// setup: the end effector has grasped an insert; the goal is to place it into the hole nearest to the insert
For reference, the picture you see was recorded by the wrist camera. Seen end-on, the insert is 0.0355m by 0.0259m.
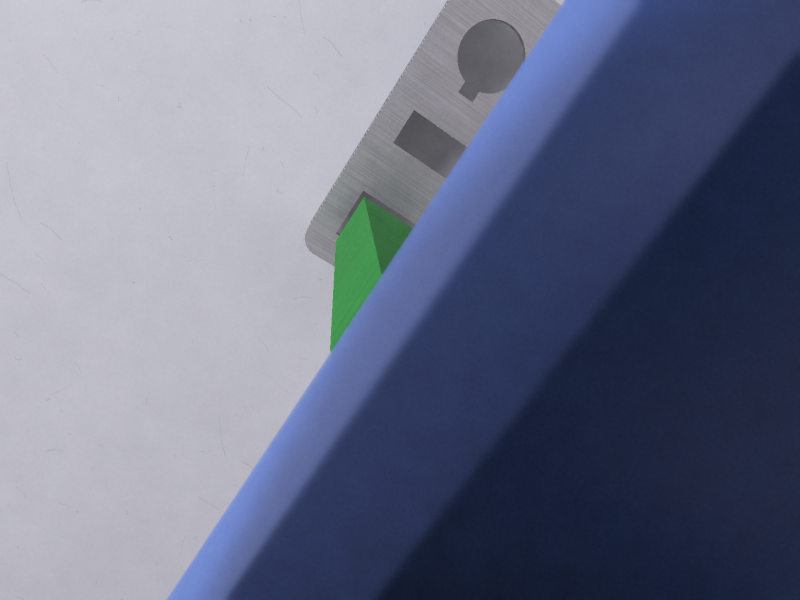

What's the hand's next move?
It's lined up and straight, so slide it straight in.
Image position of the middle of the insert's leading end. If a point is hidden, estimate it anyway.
(380,238)
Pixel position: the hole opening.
(378,230)
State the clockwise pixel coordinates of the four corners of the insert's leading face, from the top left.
(364,198), (422,235), (395,275), (337,240)
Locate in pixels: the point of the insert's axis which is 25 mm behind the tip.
(383,250)
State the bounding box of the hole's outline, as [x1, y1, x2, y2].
[336, 190, 421, 268]
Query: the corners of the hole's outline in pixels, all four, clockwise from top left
(363,190), (421,227), (393,268), (336,233)
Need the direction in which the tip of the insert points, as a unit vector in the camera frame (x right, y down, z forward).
[-0.09, -0.31, 0.94]
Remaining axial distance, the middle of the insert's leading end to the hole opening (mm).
Hard to tell when looking along the axis: probably 14 to 46 mm. A look from the side would help.
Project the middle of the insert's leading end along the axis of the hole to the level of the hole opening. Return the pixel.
(378,230)
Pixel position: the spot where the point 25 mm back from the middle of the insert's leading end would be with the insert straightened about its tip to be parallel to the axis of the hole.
(383,249)
